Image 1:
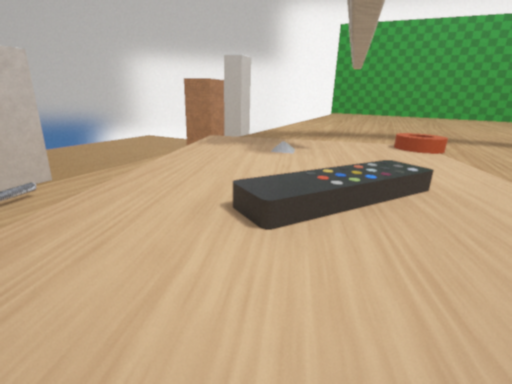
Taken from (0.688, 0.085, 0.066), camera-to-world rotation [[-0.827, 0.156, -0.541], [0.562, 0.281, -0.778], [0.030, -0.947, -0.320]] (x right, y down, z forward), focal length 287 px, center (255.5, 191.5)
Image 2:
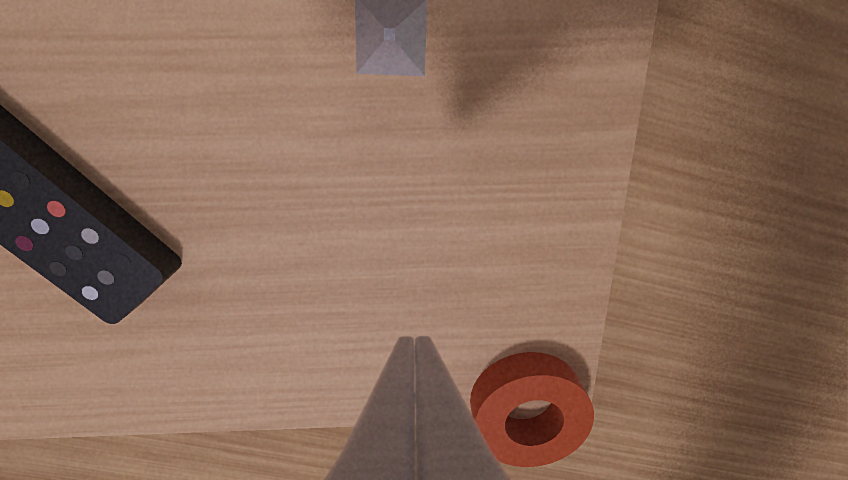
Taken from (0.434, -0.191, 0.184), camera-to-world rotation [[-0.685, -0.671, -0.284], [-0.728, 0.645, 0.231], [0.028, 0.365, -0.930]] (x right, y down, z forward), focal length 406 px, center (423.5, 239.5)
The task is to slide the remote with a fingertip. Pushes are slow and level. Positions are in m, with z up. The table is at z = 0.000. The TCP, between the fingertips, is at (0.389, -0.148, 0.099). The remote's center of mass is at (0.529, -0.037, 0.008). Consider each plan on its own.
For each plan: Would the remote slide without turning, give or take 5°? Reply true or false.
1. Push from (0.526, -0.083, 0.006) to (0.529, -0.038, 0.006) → true
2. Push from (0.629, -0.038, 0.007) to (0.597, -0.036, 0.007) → true
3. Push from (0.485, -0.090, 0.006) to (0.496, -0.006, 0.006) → false
